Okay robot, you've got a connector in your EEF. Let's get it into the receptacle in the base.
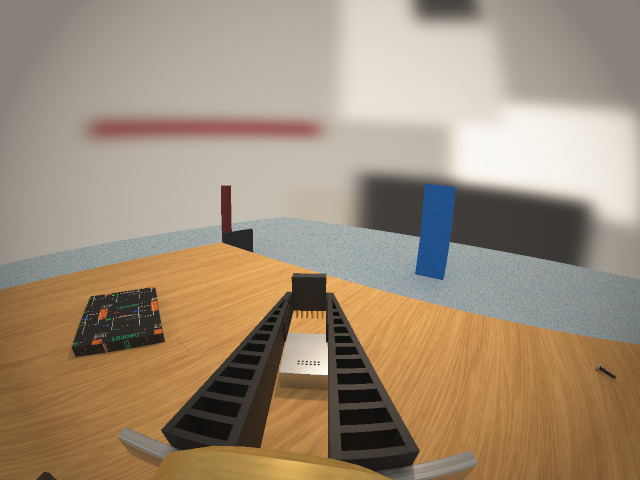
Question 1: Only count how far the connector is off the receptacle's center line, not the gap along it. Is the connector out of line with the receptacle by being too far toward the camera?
Yes
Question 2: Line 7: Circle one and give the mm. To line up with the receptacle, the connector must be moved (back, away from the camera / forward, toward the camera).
Back, away from the camera, 19.7 mm
